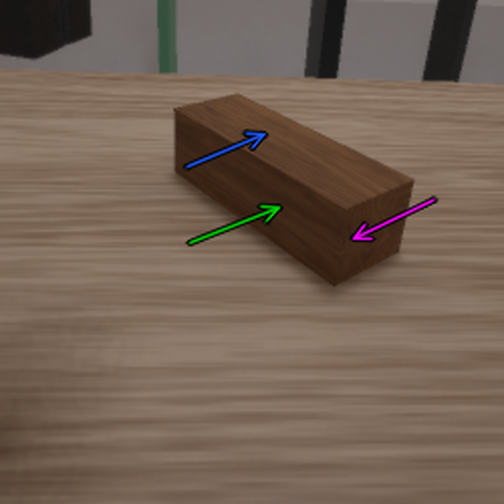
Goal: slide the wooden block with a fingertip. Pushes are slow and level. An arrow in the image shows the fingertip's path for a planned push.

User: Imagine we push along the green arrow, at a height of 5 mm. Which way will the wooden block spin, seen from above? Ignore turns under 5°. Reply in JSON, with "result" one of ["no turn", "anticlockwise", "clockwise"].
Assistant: {"result": "anticlockwise"}
